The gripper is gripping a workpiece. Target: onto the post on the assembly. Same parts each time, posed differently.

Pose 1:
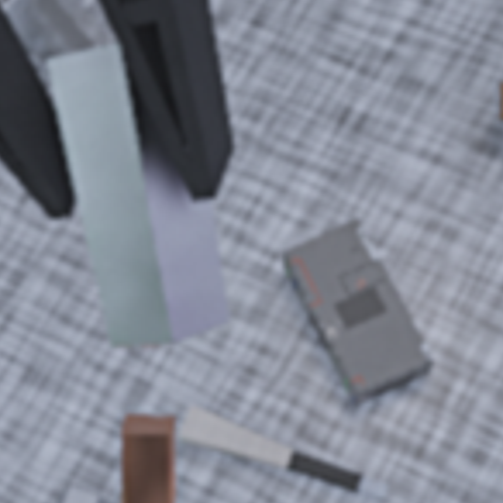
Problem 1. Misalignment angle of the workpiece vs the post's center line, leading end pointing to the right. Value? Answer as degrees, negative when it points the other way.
12

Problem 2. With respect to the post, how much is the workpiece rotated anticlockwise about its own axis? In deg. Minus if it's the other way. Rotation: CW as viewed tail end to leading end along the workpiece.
-21

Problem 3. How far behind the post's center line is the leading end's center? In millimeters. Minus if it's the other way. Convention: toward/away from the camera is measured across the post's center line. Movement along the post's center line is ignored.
4

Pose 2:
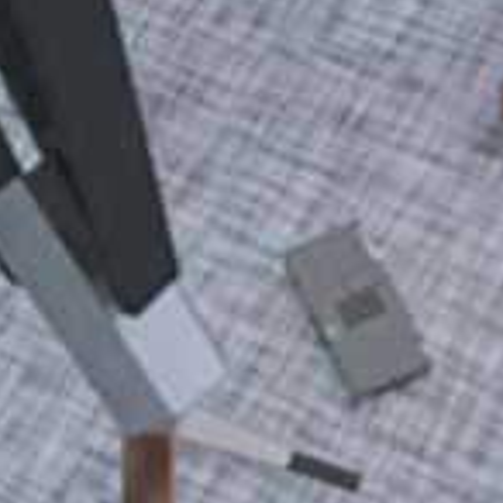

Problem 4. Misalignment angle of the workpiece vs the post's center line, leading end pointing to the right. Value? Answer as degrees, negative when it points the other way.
33

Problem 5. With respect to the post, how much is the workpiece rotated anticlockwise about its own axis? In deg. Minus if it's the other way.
-27

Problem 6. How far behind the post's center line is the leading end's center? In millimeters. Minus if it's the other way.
-2

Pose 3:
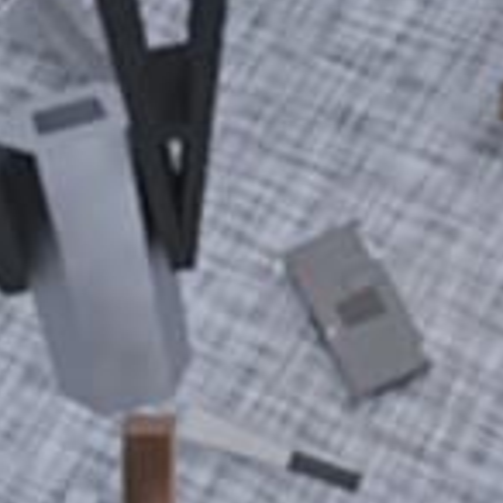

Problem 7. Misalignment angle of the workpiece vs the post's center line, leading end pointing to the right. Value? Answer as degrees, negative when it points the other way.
10

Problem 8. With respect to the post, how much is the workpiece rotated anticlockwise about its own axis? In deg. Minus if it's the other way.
15

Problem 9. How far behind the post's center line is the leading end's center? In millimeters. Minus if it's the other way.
-3

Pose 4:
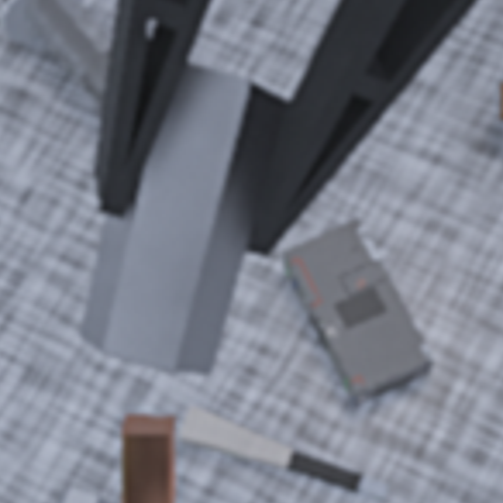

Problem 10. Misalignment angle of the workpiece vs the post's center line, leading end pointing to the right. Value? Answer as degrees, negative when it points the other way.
-14

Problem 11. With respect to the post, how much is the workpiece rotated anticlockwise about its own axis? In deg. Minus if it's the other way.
-4

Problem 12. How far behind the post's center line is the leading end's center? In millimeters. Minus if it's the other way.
-1

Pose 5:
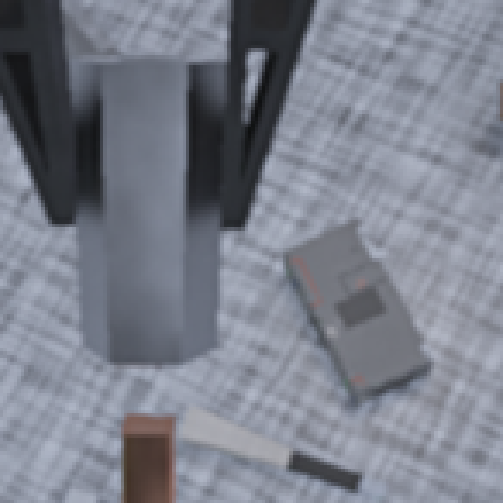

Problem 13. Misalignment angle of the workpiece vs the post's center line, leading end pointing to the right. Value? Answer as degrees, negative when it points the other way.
0

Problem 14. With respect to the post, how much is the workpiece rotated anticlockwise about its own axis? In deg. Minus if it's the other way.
0

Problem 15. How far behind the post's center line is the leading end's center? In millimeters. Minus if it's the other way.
0

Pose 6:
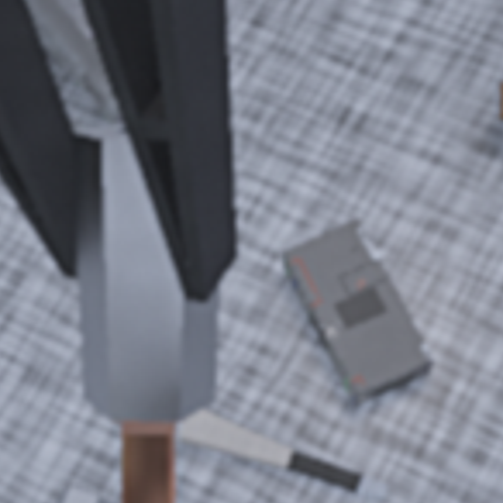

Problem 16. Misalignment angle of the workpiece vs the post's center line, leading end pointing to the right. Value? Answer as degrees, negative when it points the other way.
0

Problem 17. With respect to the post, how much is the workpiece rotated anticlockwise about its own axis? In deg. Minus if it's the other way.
0

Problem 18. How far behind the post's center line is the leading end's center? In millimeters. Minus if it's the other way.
0

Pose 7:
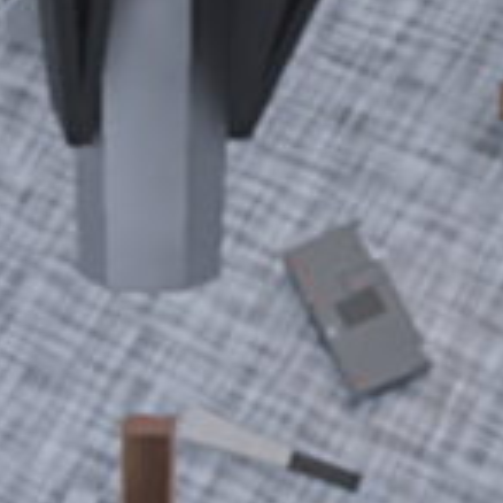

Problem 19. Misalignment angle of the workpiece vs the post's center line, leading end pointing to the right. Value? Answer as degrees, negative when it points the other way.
0

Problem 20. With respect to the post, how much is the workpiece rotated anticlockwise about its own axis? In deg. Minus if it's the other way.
0

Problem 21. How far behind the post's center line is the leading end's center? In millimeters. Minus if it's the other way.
0
